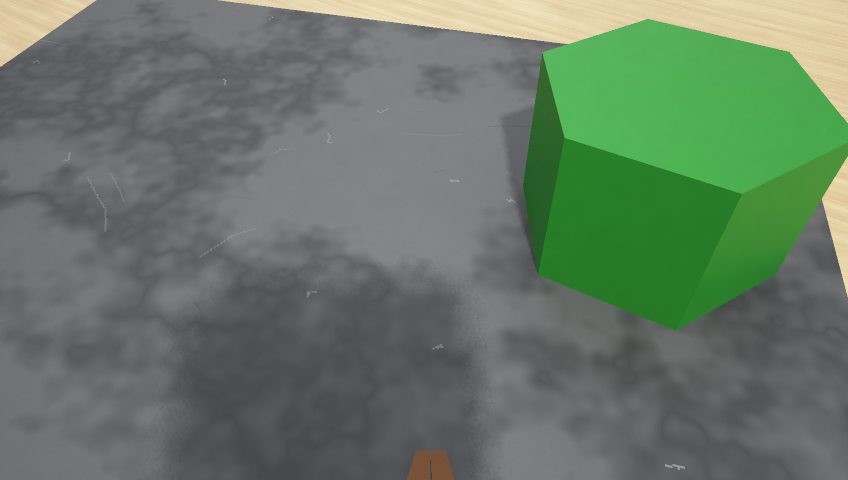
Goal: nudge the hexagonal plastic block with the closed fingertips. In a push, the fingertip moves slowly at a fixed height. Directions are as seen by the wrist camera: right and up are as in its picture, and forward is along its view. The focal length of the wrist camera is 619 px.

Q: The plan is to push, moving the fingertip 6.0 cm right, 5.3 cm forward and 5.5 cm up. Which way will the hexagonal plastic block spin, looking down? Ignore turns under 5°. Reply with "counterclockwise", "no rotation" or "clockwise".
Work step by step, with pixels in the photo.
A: The push goes from (430, 465) to (651, 188).
In the photo, it goes mostly up.
The center of mass is at (661, 165). Projected to the push's height, it's at (653, 186).
The push's line passes through the center of mass.
Pushing up, through the center of mass, slides it with almost no turn.
Answer: no rotation
